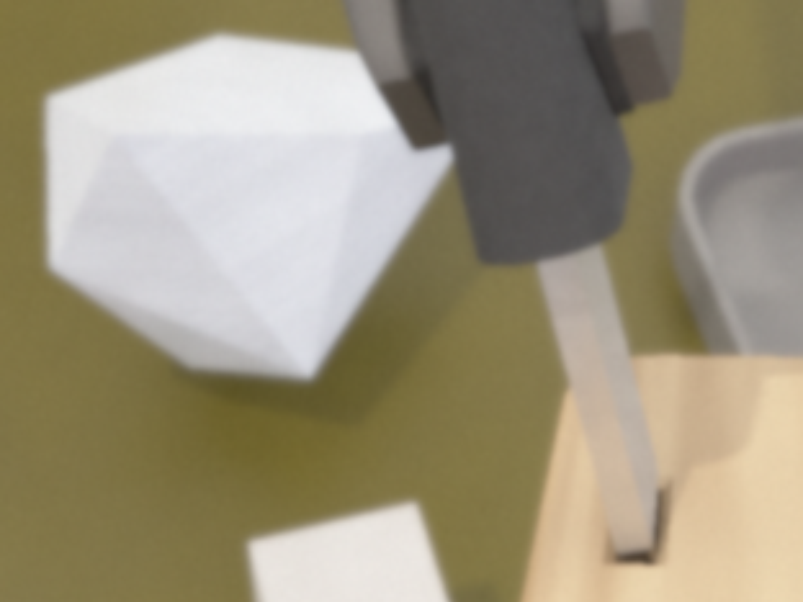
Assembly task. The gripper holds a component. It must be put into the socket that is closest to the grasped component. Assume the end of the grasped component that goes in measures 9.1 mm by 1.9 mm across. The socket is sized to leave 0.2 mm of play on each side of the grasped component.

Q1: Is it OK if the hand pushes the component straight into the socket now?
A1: Not yet. Tilt the component's back end 13 degrees right, pivoting on its tip. Then guide it straight in.
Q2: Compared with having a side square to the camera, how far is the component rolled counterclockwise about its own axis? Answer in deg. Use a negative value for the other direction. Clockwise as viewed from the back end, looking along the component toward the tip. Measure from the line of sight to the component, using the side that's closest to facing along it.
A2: -9
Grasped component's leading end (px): (639, 512)
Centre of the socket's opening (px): (639, 518)
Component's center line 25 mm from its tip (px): (519, 61)
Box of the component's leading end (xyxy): [618, 473, 658, 554]
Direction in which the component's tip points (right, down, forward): [0.21, 0.89, 0.40]
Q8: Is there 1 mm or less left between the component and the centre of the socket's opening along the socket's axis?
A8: Yes
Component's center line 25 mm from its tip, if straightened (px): (636, 48)
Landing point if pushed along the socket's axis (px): (639, 518)
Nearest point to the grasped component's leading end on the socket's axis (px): (639, 512)
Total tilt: 13 degrees
